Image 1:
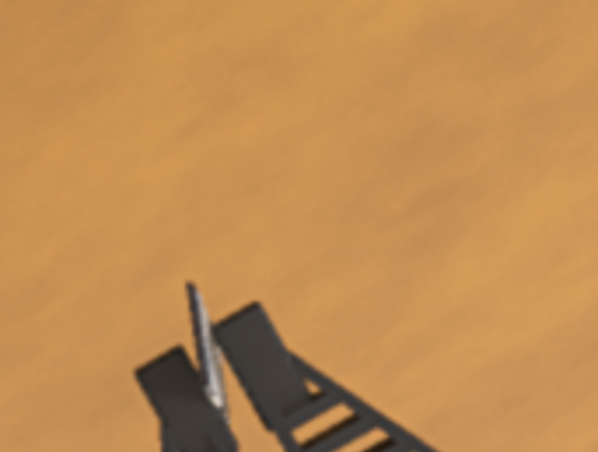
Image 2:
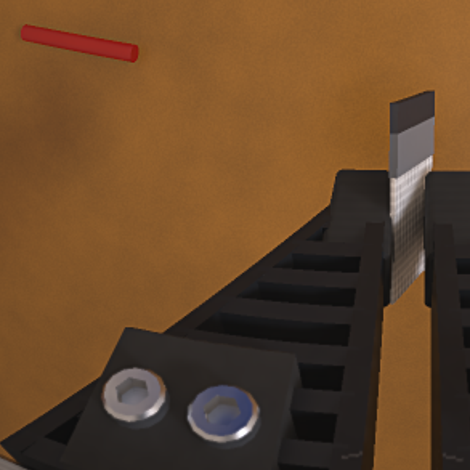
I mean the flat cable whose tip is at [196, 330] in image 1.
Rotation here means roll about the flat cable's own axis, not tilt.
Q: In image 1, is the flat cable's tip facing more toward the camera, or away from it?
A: Toward
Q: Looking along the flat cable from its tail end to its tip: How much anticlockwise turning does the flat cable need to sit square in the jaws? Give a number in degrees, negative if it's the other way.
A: -20
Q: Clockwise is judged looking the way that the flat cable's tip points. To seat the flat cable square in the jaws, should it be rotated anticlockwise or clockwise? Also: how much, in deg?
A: 20° clockwise
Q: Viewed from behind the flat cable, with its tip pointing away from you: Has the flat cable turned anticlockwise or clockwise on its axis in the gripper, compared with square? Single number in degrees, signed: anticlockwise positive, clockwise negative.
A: 20
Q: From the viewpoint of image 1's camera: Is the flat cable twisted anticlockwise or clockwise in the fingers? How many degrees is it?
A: 20° clockwise
